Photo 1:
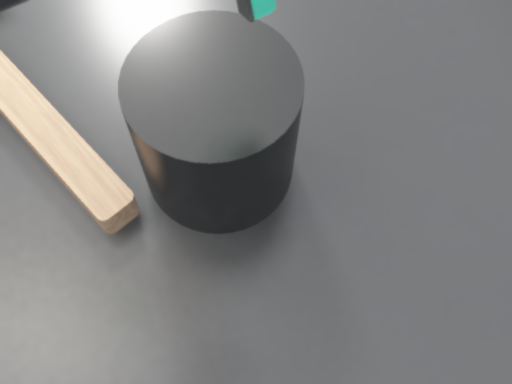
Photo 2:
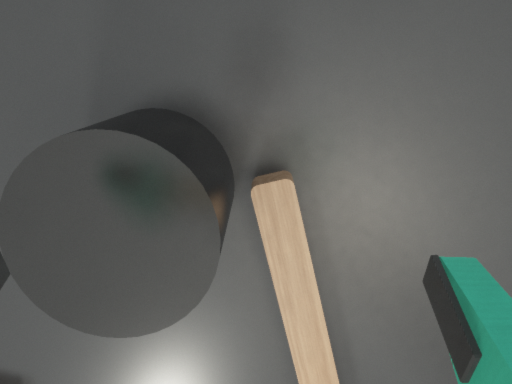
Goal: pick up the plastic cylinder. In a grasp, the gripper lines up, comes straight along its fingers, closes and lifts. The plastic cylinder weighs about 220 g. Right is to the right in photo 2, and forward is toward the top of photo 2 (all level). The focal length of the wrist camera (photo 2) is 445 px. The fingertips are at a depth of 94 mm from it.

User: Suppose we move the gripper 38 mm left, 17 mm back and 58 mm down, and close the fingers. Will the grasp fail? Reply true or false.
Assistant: false
